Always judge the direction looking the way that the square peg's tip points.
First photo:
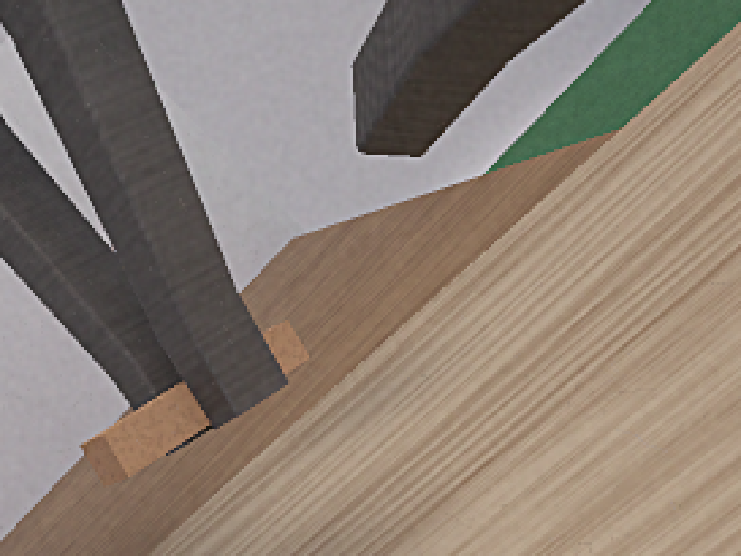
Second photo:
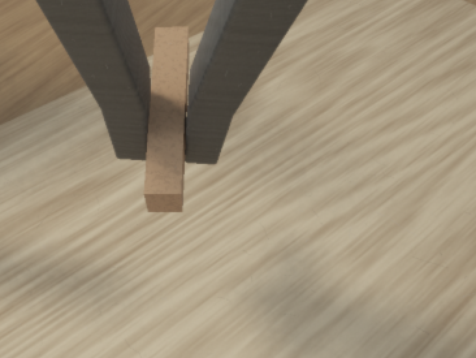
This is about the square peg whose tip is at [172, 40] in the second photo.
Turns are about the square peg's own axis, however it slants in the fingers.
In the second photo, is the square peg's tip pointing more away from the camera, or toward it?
away
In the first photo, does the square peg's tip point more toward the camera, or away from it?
toward
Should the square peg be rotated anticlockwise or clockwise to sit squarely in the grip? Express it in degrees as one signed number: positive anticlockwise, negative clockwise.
-4
